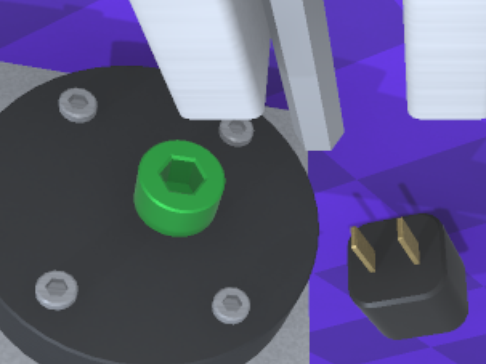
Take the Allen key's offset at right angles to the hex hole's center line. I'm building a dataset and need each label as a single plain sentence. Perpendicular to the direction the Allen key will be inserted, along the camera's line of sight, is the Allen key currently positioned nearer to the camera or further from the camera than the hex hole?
It is positioned nearer to the camera.

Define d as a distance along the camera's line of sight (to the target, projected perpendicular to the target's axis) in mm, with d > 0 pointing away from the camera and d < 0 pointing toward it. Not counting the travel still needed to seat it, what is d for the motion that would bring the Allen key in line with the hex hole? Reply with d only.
8.7

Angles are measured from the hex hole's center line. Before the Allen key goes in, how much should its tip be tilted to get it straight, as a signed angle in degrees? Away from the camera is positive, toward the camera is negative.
-6°

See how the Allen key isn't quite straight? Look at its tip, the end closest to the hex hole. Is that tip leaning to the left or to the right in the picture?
Right

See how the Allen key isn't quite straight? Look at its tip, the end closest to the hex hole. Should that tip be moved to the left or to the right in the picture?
Left

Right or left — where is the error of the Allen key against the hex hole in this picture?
Right
